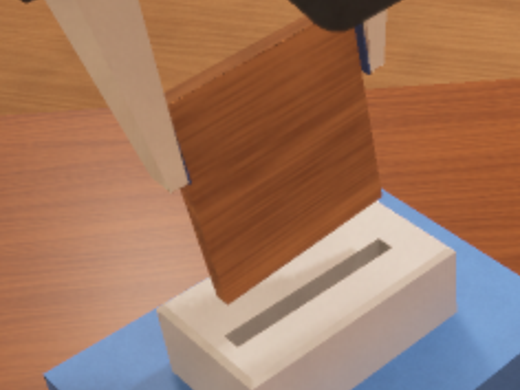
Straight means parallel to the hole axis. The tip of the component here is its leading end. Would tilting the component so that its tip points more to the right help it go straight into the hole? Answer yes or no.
no
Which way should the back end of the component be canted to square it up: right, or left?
It should be canted right.
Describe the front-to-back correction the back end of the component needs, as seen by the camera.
Leaning away from the camera
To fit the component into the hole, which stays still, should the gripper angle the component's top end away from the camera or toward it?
Angle the top end 4 degrees away from the camera.
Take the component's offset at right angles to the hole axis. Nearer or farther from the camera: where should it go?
nearer
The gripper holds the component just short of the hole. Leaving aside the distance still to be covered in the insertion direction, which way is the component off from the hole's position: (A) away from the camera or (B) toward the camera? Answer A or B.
A
